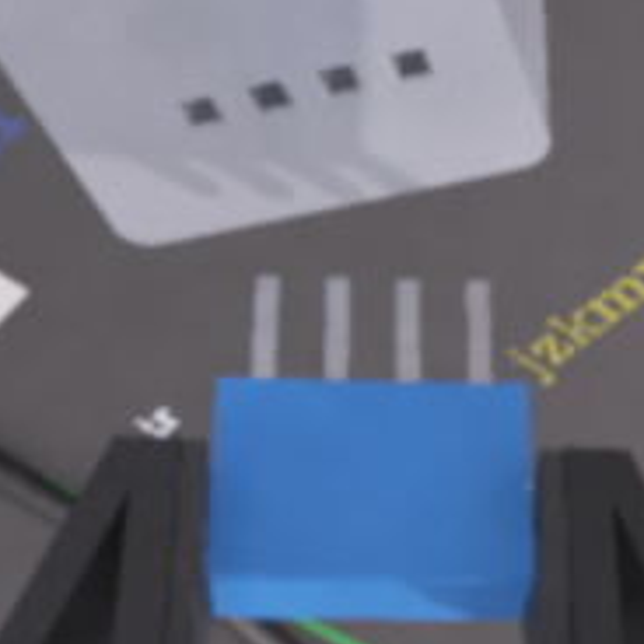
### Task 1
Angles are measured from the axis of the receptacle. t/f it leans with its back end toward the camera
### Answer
false

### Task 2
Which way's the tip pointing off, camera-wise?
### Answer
Toward the camera.

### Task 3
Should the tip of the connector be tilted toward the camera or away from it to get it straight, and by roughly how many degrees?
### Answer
Away from the camera, 4°

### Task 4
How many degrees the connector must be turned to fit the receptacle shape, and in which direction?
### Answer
20° counterclockwise

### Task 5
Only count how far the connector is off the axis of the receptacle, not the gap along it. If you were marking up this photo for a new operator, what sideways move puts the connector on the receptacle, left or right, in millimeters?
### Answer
Left, 5 mm

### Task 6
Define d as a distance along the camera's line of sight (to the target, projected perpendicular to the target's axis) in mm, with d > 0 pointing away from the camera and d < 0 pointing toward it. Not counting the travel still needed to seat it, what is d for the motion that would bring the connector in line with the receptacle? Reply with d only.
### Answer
-14

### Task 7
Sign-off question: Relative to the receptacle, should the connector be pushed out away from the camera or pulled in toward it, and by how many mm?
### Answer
In toward the camera, 14 mm

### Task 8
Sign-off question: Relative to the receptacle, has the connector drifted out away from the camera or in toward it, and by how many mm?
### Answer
Out away from the camera, 14 mm
